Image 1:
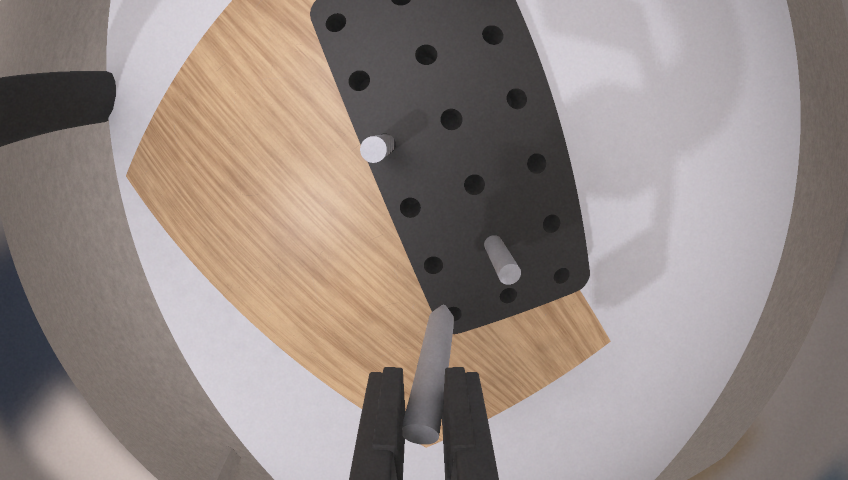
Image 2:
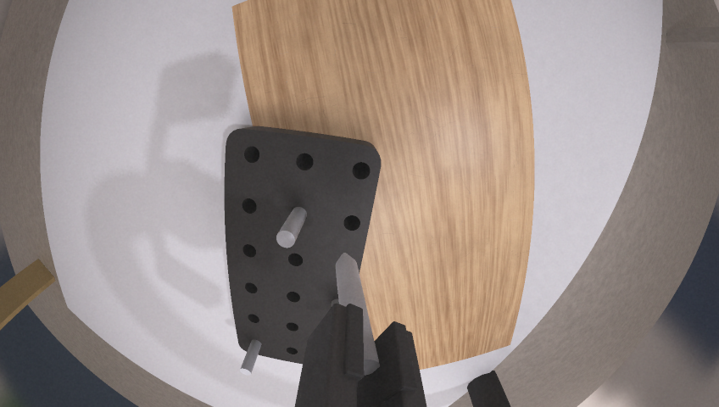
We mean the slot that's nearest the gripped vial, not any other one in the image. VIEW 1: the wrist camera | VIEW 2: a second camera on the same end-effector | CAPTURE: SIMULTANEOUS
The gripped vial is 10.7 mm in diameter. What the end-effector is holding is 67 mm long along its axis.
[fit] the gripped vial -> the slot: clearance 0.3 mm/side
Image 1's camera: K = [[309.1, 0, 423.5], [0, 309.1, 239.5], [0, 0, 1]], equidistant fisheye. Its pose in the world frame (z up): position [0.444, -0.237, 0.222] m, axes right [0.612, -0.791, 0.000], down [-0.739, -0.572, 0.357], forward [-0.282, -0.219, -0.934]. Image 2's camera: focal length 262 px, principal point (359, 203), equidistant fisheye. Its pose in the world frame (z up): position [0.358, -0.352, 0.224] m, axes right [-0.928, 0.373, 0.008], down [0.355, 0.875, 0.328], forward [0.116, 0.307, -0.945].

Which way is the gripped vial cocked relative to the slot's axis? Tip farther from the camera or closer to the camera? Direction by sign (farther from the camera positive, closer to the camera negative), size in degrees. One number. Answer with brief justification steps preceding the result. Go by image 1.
Tip at (443, 307)
50 mm back along its center line: (428, 392)
If it were straight, that would be at (451, 393)
The difference has a component of 1.4 px closer to the camera
At about 2.01 px/mm, that's 1.4 / 2.01 = 0.7 mm
Its tail end leans asin(0.7 / 50) = 1° that way, so its tip points farther from the camera
=> 1

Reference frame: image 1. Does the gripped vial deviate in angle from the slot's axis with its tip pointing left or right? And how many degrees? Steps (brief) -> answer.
Tip at (443, 307)
50 mm back along its center line: (428, 392)
If it were straight, that would be at (451, 393)
The difference has a component of 23.6 px left
At about 3.21 px/mm, that's 23.6 / 3.21 = 7.4 mm
Its tail end leans asin(7.4 / 50) = 9° that way, so its tip points right
=> 9 deg right
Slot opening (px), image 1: (433, 265)
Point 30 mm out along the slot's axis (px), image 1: (435, 292)
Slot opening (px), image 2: (352, 223)
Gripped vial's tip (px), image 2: (344, 254)
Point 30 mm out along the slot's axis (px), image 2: (351, 244)
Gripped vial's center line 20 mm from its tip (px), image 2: (348, 279)
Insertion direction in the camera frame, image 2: [-0.01, -0.33, 0.94]
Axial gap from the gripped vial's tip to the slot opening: 44.0 mm
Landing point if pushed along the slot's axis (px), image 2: (347, 221)
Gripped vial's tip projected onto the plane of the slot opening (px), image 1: (439, 264)
